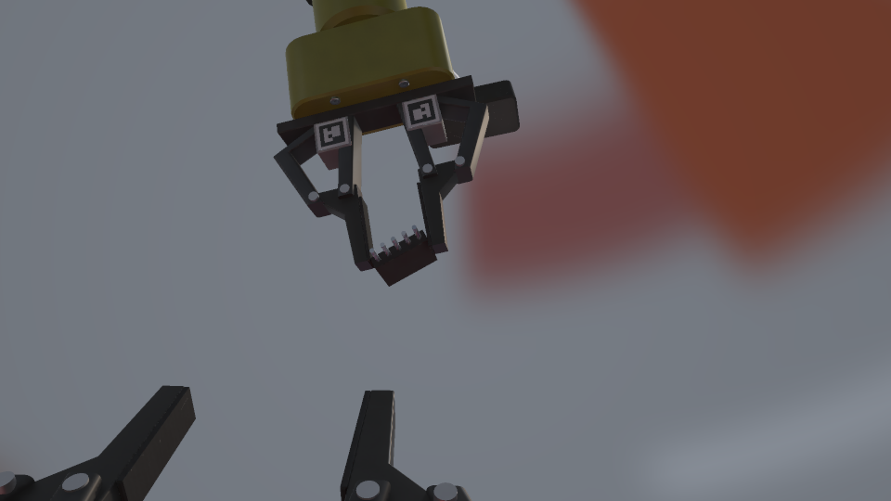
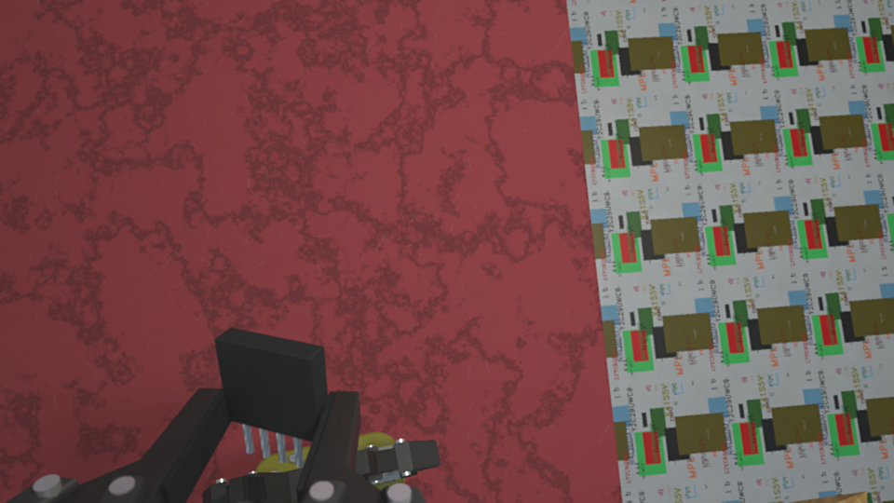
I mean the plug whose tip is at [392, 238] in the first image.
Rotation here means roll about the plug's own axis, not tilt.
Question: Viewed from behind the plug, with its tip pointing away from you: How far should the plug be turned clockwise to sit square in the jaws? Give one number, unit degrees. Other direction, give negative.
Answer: -17
